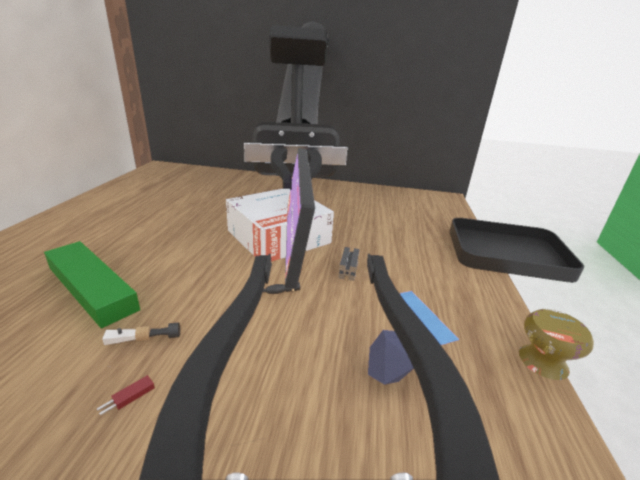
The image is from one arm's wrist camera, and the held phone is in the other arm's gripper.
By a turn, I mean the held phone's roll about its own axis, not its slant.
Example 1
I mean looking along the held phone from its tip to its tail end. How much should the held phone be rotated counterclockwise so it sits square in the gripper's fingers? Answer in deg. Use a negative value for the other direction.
9.1

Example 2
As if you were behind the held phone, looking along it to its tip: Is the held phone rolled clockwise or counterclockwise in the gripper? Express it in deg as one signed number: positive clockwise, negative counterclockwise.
-9.1

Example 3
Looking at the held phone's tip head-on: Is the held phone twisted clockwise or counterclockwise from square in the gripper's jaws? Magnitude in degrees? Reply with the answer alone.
Clockwise, 9.1°
